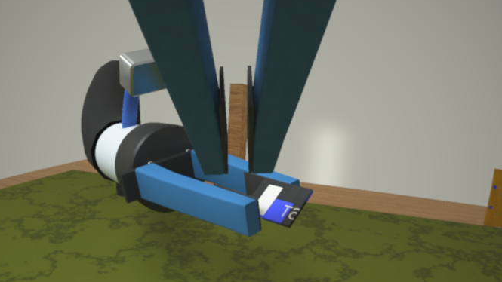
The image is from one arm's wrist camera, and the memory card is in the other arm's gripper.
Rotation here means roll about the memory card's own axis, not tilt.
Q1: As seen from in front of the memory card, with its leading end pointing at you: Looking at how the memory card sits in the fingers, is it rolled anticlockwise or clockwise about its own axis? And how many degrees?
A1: 27 degrees anticlockwise

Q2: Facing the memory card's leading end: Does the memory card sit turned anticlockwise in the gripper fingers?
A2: Yes

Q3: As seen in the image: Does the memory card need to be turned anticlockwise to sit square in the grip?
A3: No
